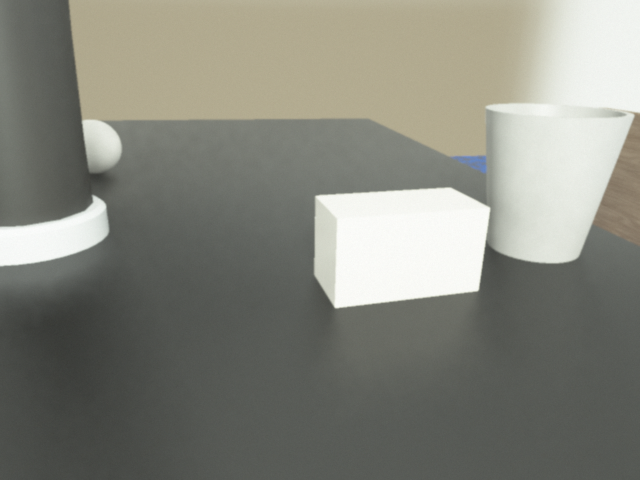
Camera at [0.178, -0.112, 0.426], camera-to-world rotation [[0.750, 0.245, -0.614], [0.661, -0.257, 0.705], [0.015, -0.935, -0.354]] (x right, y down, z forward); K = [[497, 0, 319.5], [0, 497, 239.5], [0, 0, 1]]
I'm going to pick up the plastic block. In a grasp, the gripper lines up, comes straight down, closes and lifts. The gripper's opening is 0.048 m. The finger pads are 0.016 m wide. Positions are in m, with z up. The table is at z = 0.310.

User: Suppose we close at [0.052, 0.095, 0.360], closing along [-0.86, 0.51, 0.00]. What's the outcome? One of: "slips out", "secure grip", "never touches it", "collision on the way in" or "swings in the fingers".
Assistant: never touches it
